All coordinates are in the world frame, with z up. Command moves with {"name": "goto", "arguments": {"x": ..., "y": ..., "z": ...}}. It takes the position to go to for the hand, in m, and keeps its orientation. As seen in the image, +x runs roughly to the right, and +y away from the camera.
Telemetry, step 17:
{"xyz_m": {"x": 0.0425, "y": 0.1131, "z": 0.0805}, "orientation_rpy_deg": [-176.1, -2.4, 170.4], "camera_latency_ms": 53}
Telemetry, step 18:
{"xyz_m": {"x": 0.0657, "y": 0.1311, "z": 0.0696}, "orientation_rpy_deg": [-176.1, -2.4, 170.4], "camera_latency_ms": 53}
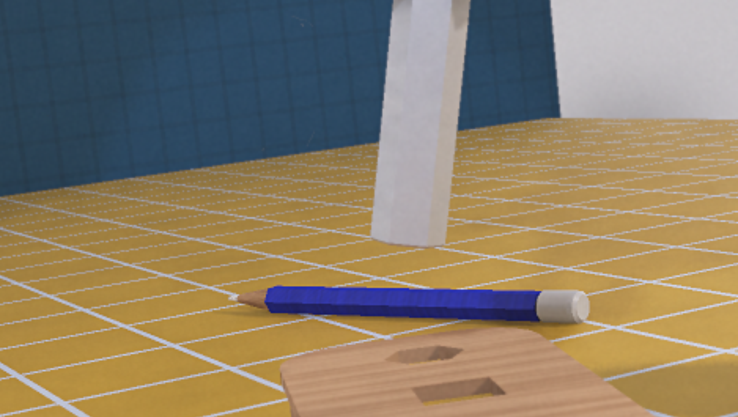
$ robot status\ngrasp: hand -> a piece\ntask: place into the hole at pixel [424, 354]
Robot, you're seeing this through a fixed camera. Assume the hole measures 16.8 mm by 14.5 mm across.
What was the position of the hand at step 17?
{"x": 0.0425, "y": 0.1131, "z": 0.0805}
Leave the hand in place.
{"name": "goto", "arguments": {"x": 0.0657, "y": 0.1311, "z": 0.0696}}
